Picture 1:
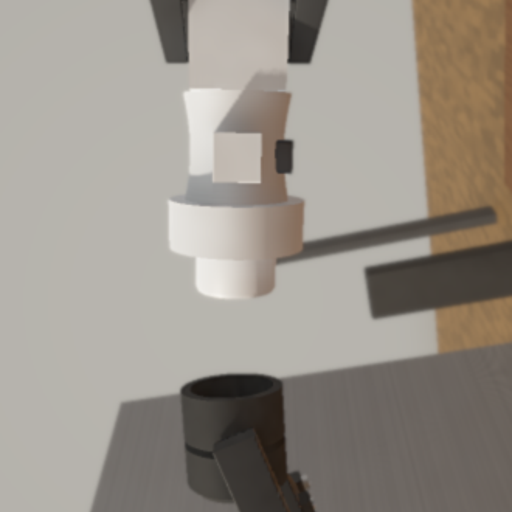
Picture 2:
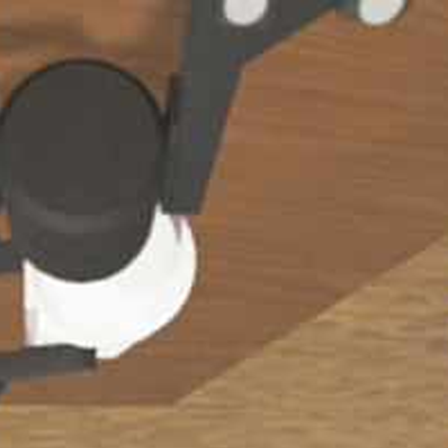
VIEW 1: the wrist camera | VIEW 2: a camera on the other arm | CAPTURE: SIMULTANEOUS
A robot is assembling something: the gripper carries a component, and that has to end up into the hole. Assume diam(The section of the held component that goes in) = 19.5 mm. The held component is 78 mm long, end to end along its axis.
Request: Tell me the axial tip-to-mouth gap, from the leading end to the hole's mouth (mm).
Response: 22 mm

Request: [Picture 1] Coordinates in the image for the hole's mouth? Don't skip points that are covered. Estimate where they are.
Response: (231, 385)

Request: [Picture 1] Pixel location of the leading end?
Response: (235, 288)

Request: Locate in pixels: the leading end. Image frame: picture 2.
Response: (128, 243)

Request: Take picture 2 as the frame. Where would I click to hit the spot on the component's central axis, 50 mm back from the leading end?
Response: (86, 299)

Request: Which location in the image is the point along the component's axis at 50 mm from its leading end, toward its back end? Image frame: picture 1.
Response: (238, 72)

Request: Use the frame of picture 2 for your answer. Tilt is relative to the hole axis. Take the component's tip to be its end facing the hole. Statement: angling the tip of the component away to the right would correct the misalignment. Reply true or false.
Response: false

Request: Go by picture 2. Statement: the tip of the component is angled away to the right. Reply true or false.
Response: true

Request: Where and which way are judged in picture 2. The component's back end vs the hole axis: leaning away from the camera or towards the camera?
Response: away

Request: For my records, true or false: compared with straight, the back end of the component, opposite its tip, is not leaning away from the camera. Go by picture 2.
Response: False

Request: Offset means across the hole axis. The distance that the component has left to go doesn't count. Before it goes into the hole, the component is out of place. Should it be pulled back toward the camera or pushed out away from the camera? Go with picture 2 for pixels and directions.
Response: Pulled back

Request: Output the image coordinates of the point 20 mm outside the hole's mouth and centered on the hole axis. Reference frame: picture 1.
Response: (225, 302)

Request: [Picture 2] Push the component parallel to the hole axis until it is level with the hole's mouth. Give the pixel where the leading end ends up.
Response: (136, 195)

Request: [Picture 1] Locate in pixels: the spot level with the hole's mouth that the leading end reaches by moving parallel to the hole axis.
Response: (241, 375)

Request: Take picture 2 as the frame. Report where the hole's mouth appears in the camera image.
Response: (80, 210)

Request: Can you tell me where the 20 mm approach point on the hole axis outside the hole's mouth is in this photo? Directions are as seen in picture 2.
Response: (80, 252)

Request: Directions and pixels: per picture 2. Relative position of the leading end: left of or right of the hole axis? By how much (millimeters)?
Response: right, 9 mm

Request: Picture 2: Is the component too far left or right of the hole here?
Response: right
